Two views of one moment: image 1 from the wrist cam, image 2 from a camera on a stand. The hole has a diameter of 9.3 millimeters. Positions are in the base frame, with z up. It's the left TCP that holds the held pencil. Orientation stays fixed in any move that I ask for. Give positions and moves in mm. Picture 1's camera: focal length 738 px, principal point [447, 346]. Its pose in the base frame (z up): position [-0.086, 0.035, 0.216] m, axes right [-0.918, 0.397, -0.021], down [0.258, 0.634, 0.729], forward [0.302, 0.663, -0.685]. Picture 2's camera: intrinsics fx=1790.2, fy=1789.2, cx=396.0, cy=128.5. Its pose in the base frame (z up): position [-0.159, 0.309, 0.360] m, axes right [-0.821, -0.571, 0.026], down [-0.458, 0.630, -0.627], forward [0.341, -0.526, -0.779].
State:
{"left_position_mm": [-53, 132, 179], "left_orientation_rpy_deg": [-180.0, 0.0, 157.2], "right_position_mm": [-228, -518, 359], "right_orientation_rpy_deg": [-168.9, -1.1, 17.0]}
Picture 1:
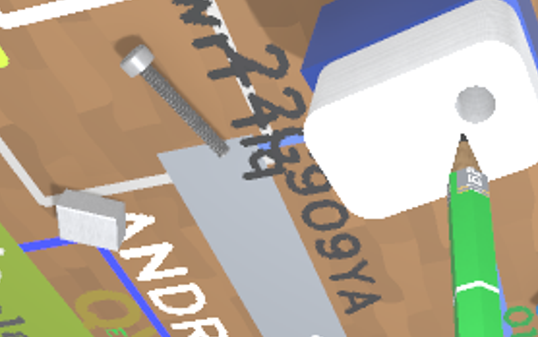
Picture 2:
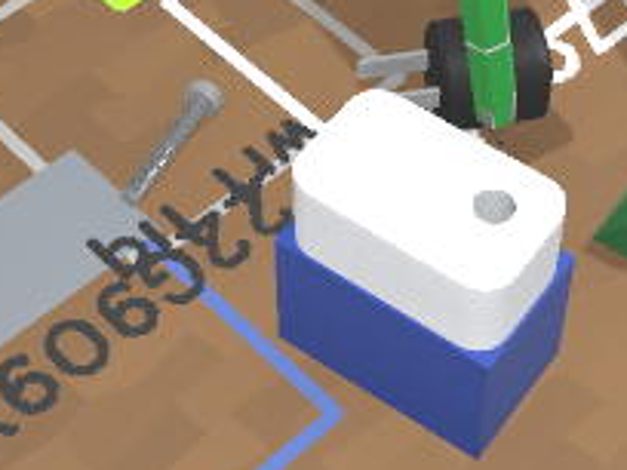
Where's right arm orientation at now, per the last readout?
[-168.9, -1.1, 17.0]
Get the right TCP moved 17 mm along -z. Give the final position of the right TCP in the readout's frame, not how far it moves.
[-228, -518, 342]
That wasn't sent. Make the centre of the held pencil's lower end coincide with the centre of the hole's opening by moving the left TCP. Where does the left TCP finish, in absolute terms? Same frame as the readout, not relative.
[-55, 135, 163]
